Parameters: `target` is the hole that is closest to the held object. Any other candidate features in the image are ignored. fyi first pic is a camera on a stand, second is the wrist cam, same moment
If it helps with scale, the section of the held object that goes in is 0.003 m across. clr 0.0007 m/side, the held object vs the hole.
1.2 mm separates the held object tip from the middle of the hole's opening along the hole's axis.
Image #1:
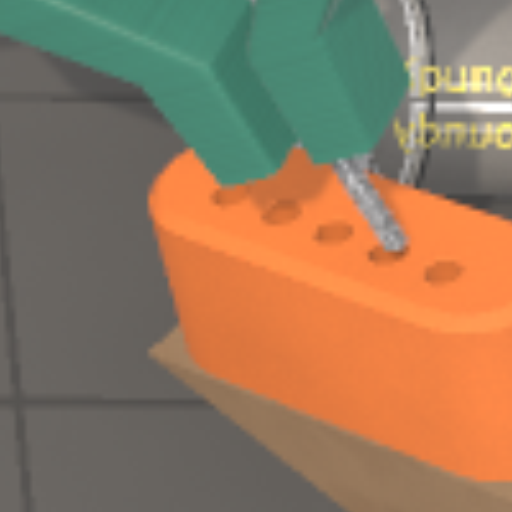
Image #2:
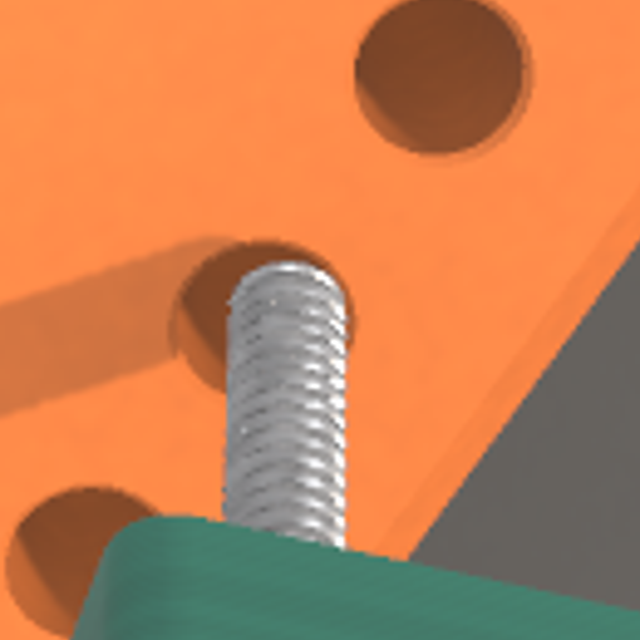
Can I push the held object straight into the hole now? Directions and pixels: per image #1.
No. Swing the held object's back end 17° right and 10° to the near side, pivoting on its leading end. Shift the held object 1.1 mm left and 0.8 mm to the far side. Then slide it straight in.
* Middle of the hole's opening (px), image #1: [387, 250]
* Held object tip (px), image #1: [396, 244]
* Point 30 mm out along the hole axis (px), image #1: [339, 47]
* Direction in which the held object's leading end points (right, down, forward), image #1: [0.55, 0.78, 0.30]
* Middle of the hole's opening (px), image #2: [262, 327]
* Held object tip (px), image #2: [288, 300]
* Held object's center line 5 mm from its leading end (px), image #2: [285, 446]
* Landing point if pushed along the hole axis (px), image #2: [283, 280]
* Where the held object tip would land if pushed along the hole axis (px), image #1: [398, 252]
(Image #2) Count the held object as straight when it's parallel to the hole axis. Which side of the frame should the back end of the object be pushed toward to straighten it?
Right
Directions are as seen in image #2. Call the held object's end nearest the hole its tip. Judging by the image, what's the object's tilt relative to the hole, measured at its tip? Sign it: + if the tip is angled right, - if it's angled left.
9°
